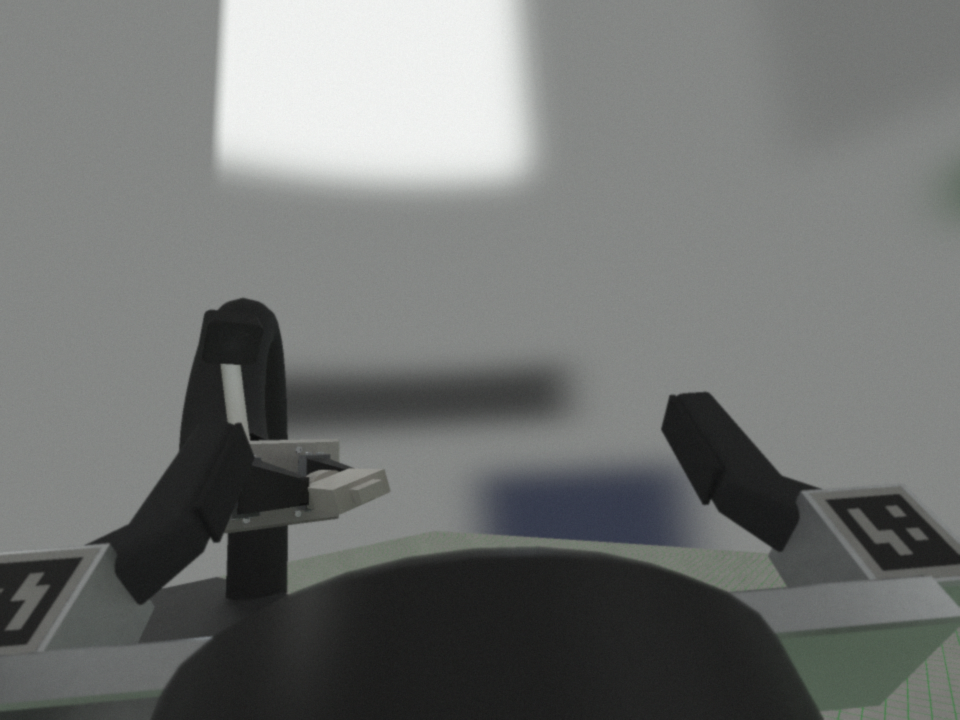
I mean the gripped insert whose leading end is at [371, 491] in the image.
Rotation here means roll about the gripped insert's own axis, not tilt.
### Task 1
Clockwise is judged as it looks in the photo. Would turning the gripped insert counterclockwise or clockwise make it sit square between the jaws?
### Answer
Clockwise

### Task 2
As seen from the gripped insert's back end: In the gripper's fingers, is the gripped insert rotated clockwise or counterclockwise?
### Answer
Clockwise

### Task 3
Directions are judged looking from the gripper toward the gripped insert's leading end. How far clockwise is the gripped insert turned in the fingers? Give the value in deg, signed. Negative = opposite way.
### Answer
16.6
